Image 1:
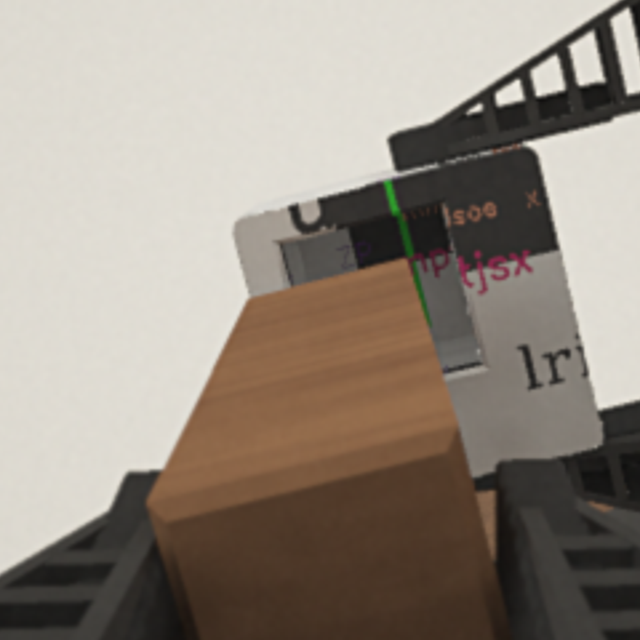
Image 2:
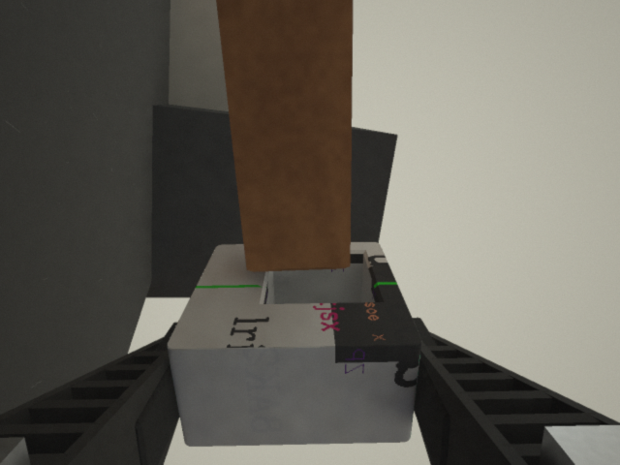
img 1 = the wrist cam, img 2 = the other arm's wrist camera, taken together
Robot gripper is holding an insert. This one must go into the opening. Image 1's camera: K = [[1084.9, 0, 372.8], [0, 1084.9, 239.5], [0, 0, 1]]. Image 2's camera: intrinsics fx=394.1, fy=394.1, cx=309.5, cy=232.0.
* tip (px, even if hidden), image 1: (347, 353)
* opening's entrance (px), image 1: (381, 306)
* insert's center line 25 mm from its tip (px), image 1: (346, 409)
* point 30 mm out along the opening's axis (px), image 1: (377, 360)
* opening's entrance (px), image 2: (319, 273)
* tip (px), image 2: (299, 249)
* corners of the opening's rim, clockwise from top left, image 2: (272, 252), (363, 251), (379, 300), (263, 302)
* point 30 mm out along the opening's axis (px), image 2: (318, 133)
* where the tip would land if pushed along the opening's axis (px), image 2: (299, 262)
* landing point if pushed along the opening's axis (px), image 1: (348, 348)
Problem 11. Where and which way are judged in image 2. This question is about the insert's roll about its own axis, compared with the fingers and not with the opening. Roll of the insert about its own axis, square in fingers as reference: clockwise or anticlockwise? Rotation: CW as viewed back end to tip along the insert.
anticlockwise
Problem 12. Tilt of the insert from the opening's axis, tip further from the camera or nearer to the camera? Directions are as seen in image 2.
further
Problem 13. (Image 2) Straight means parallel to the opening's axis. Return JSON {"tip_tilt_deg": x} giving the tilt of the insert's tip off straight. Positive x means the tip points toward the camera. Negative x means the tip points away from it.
{"tip_tilt_deg": -2.2}
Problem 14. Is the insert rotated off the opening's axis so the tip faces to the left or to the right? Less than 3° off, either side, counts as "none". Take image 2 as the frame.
none
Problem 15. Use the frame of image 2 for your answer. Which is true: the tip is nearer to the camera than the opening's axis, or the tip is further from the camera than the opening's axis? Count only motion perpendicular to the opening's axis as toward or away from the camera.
further
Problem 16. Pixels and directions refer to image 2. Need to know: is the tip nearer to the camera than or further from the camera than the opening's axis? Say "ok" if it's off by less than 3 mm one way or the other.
further
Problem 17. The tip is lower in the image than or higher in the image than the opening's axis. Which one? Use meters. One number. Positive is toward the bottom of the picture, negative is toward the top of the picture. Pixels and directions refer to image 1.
+0.0057
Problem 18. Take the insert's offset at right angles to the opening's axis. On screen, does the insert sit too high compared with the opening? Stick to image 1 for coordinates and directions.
No
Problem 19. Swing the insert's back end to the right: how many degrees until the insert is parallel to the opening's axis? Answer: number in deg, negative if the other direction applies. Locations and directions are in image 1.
-2.4
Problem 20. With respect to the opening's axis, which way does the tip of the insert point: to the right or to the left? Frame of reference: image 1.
left
